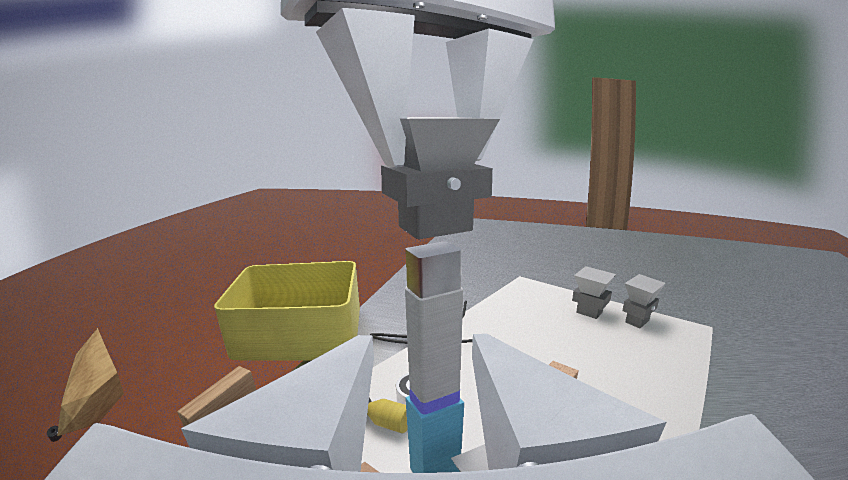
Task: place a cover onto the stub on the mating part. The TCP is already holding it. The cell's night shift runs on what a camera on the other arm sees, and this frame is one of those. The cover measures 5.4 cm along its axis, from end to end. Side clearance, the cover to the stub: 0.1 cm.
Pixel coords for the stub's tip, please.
(433, 249)
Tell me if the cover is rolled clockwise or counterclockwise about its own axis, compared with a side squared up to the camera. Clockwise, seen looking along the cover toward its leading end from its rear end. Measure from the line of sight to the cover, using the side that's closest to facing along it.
counterclockwise
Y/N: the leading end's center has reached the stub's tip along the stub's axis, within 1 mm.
no
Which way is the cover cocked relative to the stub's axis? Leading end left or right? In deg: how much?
1° left
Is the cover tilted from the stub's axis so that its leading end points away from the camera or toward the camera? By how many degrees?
2° away
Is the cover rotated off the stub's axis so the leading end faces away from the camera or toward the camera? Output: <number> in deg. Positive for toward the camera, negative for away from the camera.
-2
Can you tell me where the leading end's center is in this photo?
(435, 228)
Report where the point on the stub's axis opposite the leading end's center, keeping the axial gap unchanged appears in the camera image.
(433, 229)
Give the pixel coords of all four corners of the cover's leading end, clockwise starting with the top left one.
(397, 226), (450, 218), (474, 230), (416, 239)
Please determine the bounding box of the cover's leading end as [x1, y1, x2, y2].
[397, 218, 474, 239]
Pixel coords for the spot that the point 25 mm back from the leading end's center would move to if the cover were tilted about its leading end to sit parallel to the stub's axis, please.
(434, 178)
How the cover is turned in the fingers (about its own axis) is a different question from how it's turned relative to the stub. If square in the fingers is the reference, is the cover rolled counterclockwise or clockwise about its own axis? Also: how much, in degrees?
7° clockwise
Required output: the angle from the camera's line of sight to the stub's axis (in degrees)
71
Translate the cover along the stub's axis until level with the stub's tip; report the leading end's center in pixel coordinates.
(435, 247)
